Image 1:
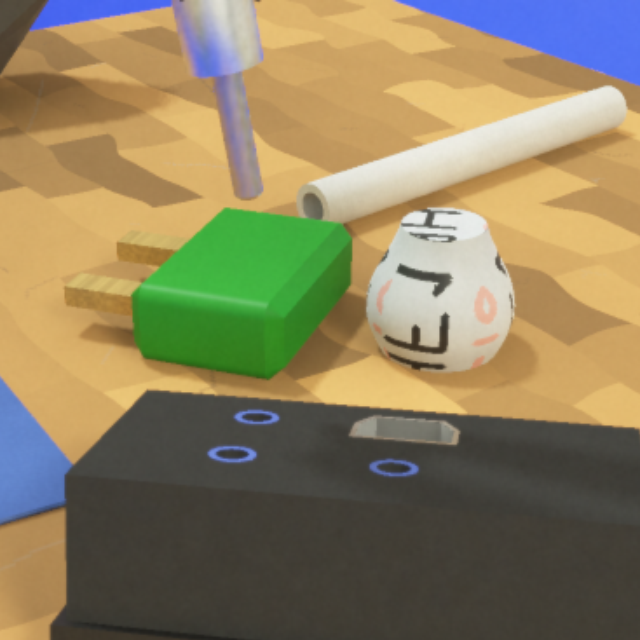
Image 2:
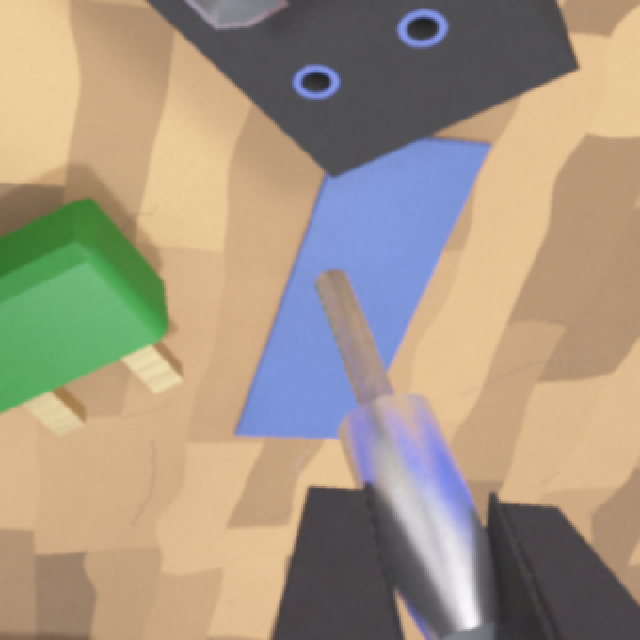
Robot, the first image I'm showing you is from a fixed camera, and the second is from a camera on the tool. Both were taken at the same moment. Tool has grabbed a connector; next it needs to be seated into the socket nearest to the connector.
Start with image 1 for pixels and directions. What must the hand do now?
Tilt the connector's tail end 12 degrees to the right and 11 degrees away from the viewer, pivoting on its tip. Shift the connector 1.8 mm to the right and 0.6 mm toward the viewer. Then slide it straight in.
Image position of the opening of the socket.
[256, 417]
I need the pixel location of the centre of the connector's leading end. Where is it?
[249, 196]
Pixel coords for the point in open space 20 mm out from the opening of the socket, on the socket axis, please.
[260, 276]
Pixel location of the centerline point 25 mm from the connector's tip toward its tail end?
[214, 9]
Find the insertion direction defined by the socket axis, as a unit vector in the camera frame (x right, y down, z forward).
[-0.03, 0.95, 0.30]
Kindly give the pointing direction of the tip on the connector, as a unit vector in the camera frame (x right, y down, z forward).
[0.17, 0.86, 0.48]
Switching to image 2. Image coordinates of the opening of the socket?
[316, 82]
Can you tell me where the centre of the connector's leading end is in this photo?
[329, 276]
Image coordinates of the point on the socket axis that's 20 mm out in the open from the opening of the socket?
[320, 195]
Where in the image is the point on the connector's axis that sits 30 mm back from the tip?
[430, 540]
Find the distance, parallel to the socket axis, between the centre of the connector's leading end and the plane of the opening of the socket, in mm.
30.6 mm
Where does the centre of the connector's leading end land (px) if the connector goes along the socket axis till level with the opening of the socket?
[322, 90]
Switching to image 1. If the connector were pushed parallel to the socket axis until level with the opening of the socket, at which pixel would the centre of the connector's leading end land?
[244, 415]
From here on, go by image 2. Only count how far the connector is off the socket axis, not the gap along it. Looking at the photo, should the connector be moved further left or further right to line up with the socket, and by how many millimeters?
Further left, 0.8 mm
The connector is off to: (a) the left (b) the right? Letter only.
b
